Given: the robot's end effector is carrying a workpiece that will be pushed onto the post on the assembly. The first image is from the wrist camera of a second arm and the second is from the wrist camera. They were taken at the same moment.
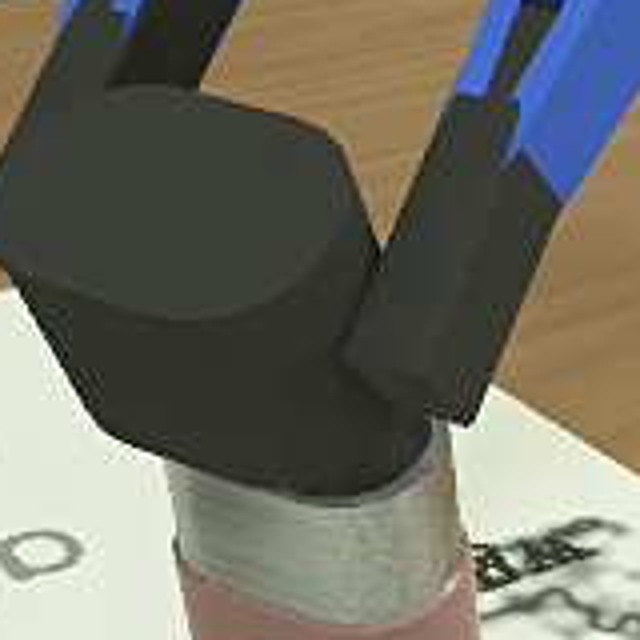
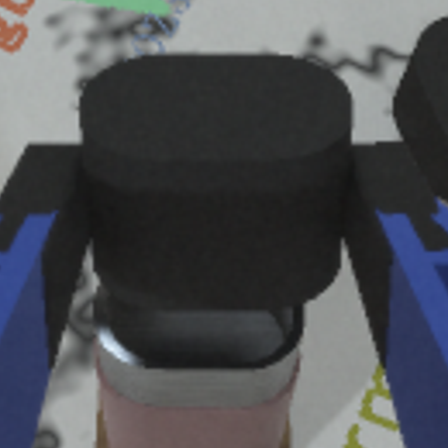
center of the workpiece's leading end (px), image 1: x=247, y=369
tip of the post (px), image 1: x=302, y=427
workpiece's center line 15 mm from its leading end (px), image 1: x=203, y=275
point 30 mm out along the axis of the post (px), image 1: x=263, y=180
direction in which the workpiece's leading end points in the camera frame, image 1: [0.18, 0.67, 0.72]
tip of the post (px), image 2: x=199, y=308
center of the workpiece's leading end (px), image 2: x=216, y=252
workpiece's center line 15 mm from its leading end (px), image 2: x=216, y=172
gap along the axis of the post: 10 mm
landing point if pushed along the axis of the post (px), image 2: x=214, y=283
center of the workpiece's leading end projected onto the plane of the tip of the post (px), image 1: x=260, y=446
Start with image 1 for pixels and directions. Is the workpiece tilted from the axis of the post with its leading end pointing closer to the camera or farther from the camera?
farther
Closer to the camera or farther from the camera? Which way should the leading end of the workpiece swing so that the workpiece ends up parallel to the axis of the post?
closer
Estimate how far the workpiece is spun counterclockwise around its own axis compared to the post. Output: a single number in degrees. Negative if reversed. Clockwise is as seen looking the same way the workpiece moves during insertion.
0
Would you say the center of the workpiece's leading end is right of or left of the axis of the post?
left
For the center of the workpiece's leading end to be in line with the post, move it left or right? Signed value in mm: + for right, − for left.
+5
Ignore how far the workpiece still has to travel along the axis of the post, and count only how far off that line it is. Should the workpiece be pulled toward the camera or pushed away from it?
pushed
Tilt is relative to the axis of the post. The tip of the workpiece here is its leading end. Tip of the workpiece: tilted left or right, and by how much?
Right by 10°
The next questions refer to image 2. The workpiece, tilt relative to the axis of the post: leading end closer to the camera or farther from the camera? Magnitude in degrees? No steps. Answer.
18° closer
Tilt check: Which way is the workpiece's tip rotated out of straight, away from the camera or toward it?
The tip is rotated 18° toward the camera.
